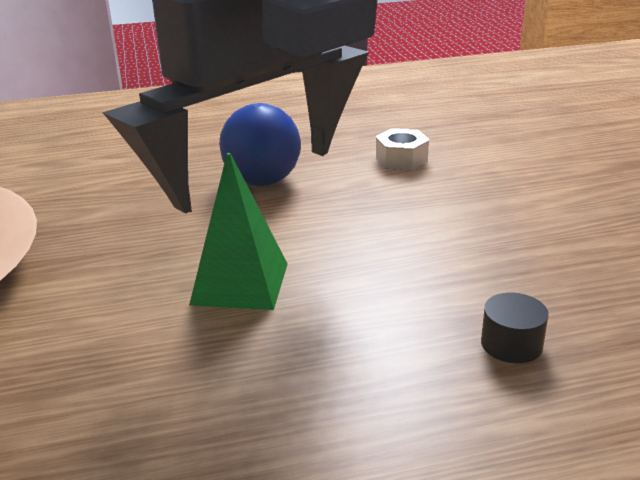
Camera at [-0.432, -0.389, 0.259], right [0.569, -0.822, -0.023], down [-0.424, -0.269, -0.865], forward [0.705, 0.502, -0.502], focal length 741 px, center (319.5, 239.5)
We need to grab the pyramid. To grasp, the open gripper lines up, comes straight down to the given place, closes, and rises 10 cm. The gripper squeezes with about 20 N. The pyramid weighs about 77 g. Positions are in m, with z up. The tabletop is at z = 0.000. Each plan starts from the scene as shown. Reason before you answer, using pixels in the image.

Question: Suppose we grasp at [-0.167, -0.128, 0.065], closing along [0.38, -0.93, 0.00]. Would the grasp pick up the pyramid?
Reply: Open fingertips: [128, 205] and [303, 220]
Their height above the table: 0.065 m
Way in: clear.
Between the pads: nothing. They close 0.015 m to the side of it.
Answer: No.

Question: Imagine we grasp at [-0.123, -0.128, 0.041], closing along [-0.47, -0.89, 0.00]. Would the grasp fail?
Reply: Open fingertips: [234, 188] and [302, 257]
Their height above the table: 0.041 m
Way in: clear.
The fingers overlap it by 0.012 m from their tips.
They meet a corner or a slope.
That's too steep for friction to hold.
Answer: Yes.

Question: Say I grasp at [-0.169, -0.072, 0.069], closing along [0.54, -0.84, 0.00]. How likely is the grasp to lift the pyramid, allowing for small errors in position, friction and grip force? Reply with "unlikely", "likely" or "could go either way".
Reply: Open fingertips: [55, 185] and [226, 184]
Their height above the table: 0.069 m
Way in: a finger hits the pyramid at [226, 154].
Answer: unlikely

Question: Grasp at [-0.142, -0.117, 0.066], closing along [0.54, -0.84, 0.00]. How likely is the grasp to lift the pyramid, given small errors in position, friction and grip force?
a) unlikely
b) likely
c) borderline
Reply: Open fingertips: [141, 191] and [315, 190]
Their height above the table: 0.066 m
Way in: clear.
The fingers overlap it by 0.024 m from their tips.
Width at the pads: 0.015 m
Once gripped, the pads press on it about 15° from head-on.
Weight: about 77 g
Center of mass: [237, 252], 0.000 m horizontally from the middle of where it's gripped
The pads can hold that.
Answer: b

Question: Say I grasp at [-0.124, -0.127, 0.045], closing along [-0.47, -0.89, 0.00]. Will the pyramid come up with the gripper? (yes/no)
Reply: Open fingertips: [231, 182] and [299, 251]
Their height above the table: 0.045 m
Way in: clear.
The fingers overlap it by 0.013 m from their tips.
They meet a corner or a slope.
That's too steep for friction to hold.
Answer: no

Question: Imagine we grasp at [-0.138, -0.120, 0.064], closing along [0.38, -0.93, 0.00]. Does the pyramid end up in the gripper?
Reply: Open fingertips: [155, 185] and [320, 198]
Their height above the table: 0.064 m
Way in: clear.
The fingers overlap it by 0.025 m from their tips.
Width at the pads: 0.016 m
Once gripped, the pads press on it about 15° from head-on.
Weight: about 77 g
Center of mass: [237, 252], 0.002 m horizontally from the middle of where it's gripped
The pads can hold that.
Answer: Yes
